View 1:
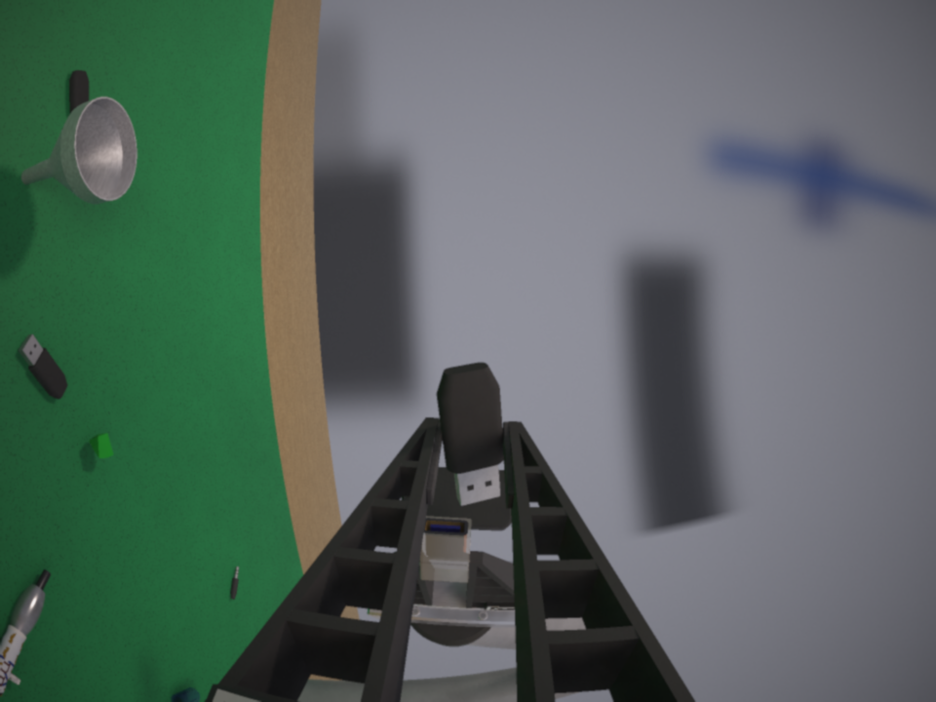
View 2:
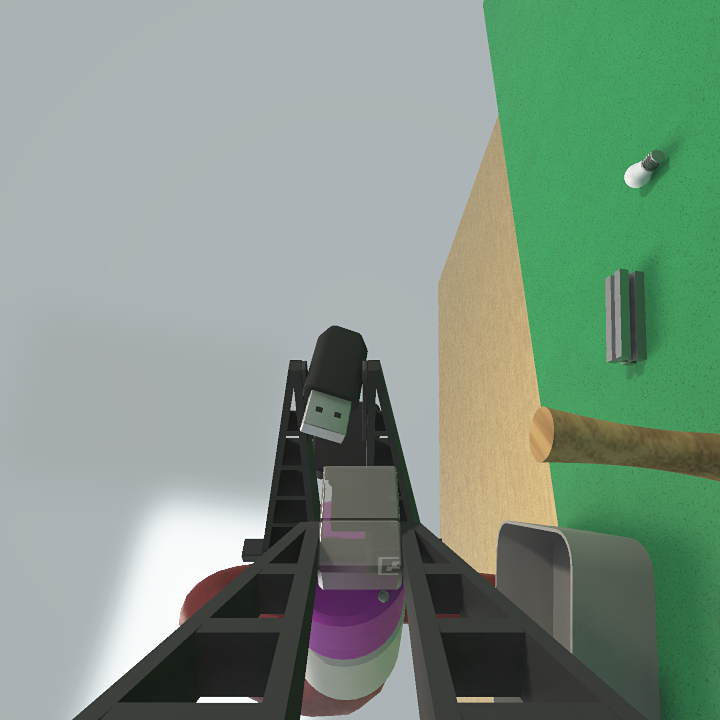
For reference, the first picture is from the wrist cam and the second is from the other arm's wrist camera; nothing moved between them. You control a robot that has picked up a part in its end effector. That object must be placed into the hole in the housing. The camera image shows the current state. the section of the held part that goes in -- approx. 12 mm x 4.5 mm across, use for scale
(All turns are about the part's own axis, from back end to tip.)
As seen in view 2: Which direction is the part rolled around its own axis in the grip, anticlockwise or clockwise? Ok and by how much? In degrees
Clockwise, 18°
